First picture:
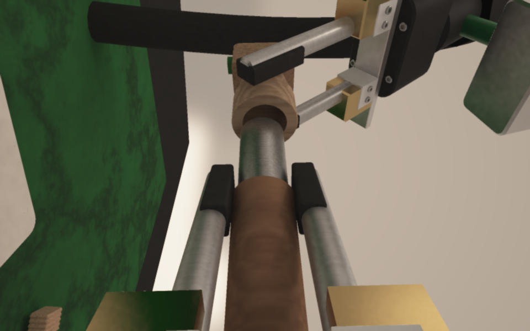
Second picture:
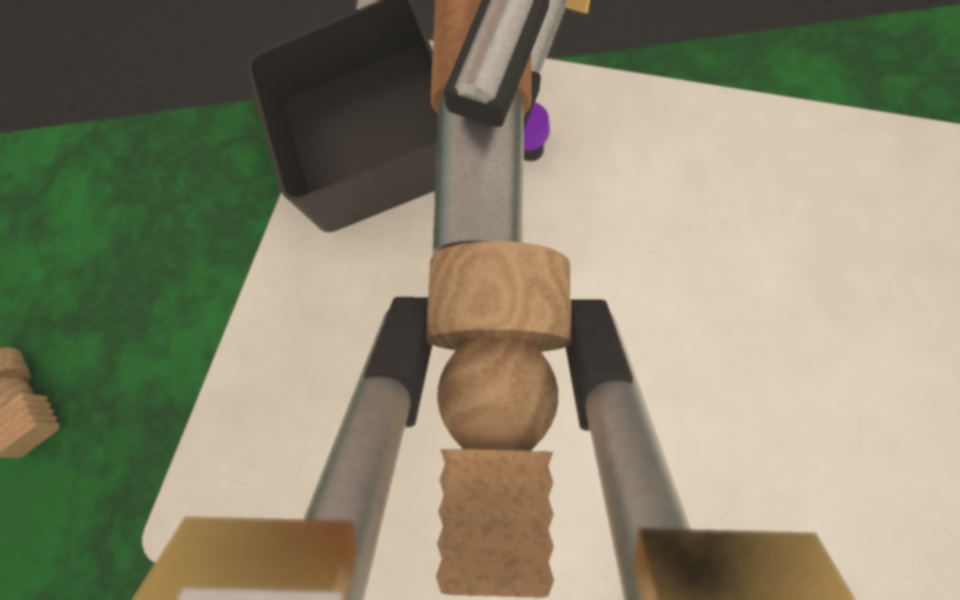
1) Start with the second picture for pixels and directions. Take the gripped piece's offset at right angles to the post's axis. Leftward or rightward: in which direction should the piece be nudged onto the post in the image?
Leftward
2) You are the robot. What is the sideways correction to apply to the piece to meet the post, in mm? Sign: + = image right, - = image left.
-5 mm
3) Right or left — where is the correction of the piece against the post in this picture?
Left
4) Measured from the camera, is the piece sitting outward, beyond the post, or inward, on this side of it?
Inward
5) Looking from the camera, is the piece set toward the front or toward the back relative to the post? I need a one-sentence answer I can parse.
It is set toward the front.
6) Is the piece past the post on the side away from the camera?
No
